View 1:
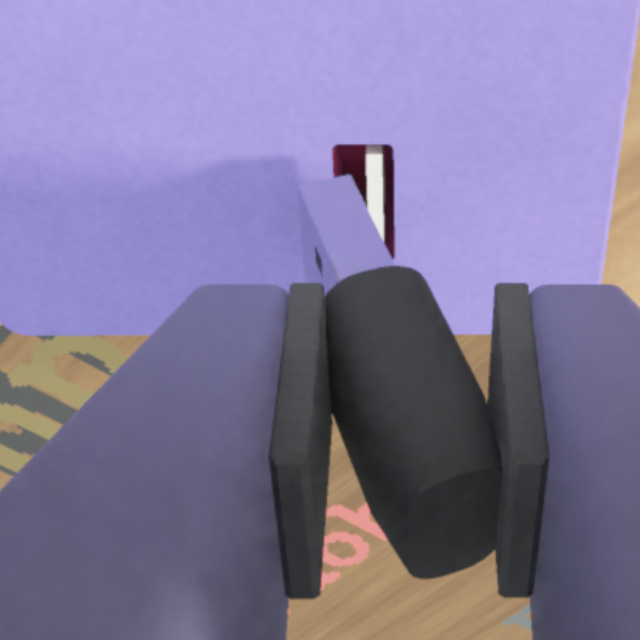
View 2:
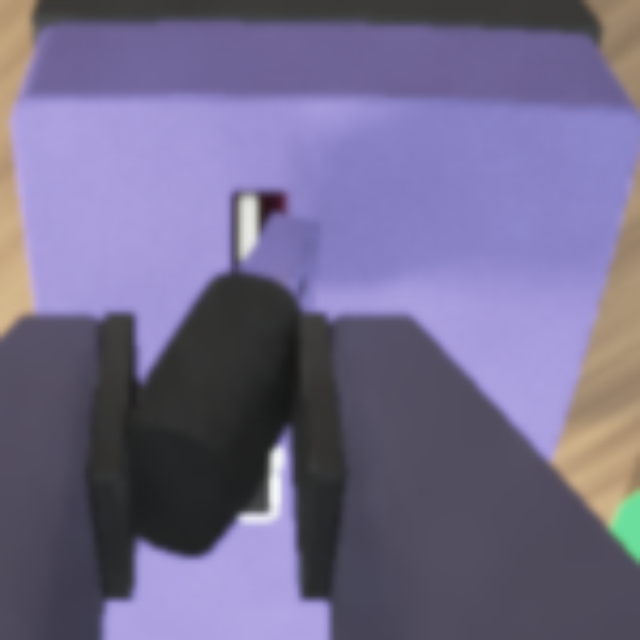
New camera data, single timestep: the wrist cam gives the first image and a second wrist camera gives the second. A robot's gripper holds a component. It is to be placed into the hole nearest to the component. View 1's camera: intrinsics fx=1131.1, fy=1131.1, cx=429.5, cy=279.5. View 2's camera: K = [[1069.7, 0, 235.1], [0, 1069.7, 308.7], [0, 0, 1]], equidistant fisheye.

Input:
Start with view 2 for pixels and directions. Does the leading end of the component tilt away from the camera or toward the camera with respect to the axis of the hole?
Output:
away
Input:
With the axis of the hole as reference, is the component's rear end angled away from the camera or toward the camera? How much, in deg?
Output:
toward, 8 deg
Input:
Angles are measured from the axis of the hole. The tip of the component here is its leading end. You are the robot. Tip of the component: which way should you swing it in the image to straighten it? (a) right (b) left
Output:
b
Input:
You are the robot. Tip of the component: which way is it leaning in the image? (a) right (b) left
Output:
a
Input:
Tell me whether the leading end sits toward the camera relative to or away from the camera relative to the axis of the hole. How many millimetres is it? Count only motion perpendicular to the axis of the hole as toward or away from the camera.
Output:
0 mm
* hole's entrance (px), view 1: [364, 205]
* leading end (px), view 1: [326, 232]
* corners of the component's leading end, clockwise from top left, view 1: [296, 183], [350, 172], [353, 276], [304, 287]
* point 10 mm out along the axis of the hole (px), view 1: [361, 279]
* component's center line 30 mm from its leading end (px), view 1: [455, 523]
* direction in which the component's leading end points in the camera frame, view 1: [-0.35, -0.68, 0.65]
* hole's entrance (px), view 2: [258, 247]
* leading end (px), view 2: [293, 274]
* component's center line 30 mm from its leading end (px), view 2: [171, 492]
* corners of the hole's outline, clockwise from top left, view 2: [230, 189], [288, 190], [283, 300], [229, 299]
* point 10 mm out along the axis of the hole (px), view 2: [261, 316]
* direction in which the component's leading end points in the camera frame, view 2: [0.32, -0.53, 0.79]
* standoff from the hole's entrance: 4 mm
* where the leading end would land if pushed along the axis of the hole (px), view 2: [291, 248]
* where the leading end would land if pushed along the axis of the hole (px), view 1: [329, 204]
